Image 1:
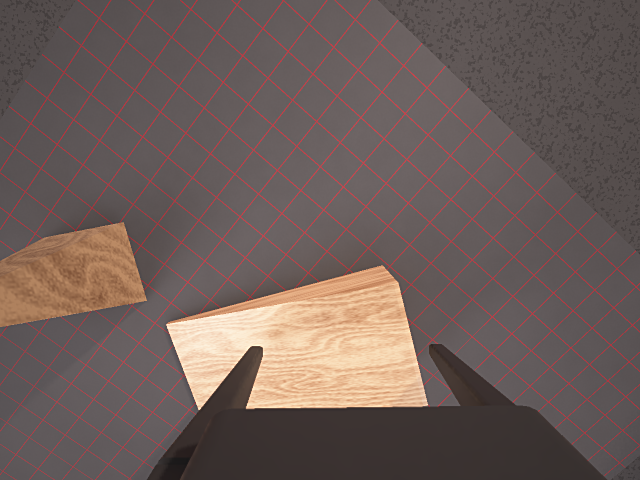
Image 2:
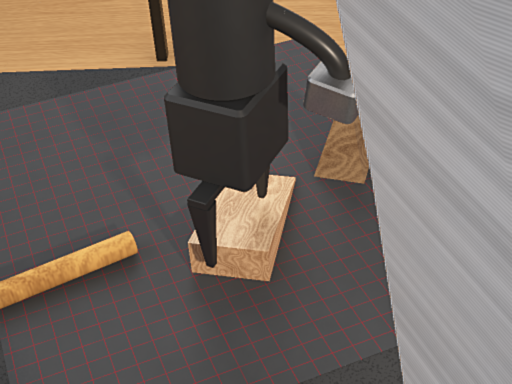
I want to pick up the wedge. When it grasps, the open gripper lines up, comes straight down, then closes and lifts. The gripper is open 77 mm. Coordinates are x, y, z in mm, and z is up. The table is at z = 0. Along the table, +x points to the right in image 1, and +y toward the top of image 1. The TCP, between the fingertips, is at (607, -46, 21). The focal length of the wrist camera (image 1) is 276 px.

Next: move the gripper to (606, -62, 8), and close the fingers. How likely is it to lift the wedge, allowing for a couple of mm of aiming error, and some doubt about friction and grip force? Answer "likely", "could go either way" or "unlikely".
unlikely

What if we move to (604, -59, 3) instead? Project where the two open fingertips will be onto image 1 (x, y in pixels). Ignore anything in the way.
(266, 354) and (410, 352)

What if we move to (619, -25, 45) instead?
(281, 333) and (492, 330)

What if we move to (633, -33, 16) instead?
(319, 319) and (481, 316)

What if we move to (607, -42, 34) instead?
(256, 359) and (441, 357)

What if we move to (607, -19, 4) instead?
(268, 283) and (419, 280)
